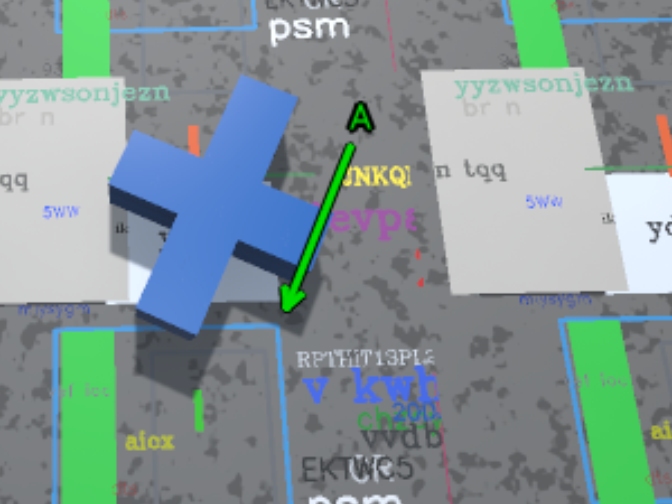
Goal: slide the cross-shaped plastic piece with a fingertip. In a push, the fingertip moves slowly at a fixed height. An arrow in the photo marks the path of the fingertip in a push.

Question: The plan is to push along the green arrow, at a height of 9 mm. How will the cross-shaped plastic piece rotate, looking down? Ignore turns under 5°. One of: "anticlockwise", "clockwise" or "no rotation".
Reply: clockwise
